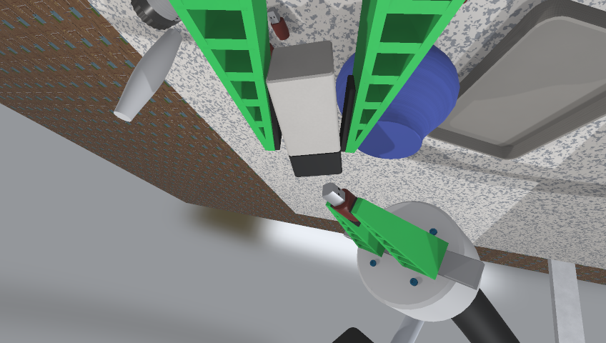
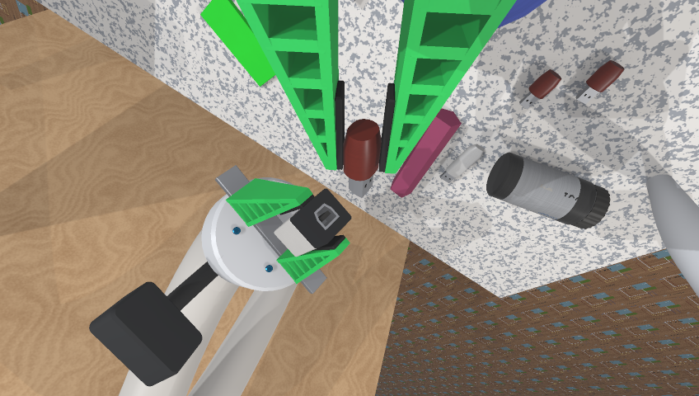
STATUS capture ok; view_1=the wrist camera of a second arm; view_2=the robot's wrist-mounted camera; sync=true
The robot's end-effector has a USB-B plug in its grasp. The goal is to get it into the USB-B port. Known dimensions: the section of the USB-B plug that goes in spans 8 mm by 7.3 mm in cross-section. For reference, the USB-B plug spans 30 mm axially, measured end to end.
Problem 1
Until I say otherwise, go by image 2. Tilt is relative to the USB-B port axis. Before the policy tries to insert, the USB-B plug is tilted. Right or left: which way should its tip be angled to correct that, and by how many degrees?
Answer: Left, 24 degrees
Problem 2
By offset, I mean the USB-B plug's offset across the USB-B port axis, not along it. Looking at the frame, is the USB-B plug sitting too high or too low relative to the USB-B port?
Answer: Too high
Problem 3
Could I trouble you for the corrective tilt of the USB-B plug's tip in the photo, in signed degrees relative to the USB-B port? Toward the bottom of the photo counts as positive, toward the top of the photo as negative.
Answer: -19°
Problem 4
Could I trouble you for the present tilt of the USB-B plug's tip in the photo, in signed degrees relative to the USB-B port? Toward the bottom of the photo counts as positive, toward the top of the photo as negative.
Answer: +19°
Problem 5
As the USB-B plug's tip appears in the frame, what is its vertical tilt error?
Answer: Tip tilted down
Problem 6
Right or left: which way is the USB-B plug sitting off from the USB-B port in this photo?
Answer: right
